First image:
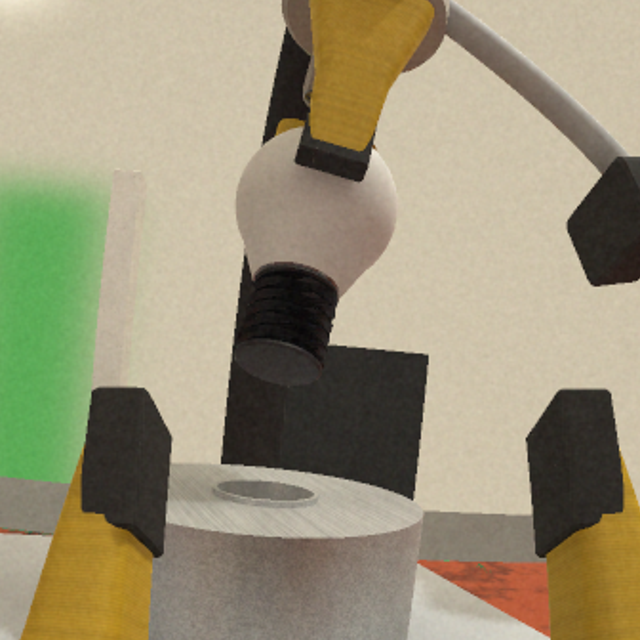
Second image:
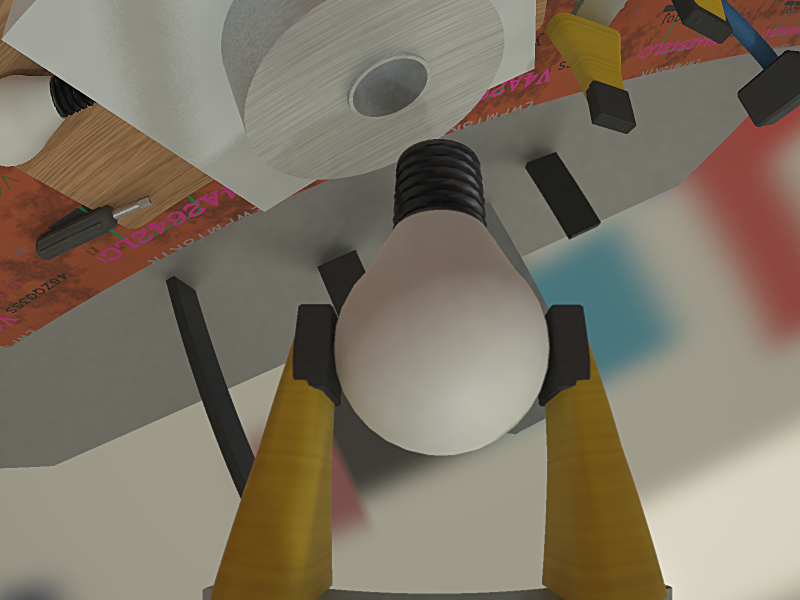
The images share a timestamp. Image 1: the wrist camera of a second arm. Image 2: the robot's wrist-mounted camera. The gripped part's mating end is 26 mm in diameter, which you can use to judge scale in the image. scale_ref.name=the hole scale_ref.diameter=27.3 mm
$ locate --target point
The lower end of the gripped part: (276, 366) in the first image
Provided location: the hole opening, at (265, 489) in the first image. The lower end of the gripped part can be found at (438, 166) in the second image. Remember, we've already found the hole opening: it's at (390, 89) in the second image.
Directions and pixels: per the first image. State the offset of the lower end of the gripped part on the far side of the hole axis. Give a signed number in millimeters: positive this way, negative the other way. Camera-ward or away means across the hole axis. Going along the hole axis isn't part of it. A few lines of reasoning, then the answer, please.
The first image: leading end at (276, 366), hole at (265, 489)
The second image: leading end at (438, 166), hole at (390, 89)
Let g be the gap along the axis, d the offset away from the first image's camera, and s the offset to the right in the first image
s ≈ 0.0 mm
In the first image it looks 34.0 mm out along the axis: 0.98 g + 0.19 d = 34.0
In the second image it looks 0.1 mm across the axis (right is positive): -0.92 d + 0.4 s = 0.1
Solving: g = 34.7 mm, d = -0.1 mm
Answer: -0.1
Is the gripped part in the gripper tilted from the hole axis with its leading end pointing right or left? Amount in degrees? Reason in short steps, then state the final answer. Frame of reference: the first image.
Leading end at (276, 366)
50 mm back along its center line: (312, 223)
If it were straight, that would be at (293, 187)
The difference has a component of 23.0 px right
At about 3.41 px/mm, that's 23.0 / 3.41 = 6.7 mm
Its tail end leans asin(6.7 / 50) = 8° that way, so its leading end points left
Answer: 8 degrees left
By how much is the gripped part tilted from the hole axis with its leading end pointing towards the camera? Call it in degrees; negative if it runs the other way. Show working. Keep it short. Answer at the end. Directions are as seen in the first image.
If it were straight, the gripped part would be seen about 89° from end-on
It's seen about 115° from end-on
Its tail end leans 115 - 89 = 26° away from the camera, so its leading end points towards the camera
Answer: 26
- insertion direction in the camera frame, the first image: [-0.09, 0.99, 0.04]
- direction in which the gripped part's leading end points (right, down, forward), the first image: [-0.21, 0.89, -0.41]
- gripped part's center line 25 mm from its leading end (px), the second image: (439, 235)
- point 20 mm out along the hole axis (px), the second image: (416, 131)
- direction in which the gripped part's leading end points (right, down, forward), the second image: [0.02, -0.91, 0.42]
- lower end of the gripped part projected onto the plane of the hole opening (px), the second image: (391, 89)
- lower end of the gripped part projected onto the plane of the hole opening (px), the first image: (265, 489)
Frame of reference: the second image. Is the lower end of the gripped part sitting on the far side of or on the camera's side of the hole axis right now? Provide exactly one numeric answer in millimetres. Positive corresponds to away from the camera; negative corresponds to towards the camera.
0.0
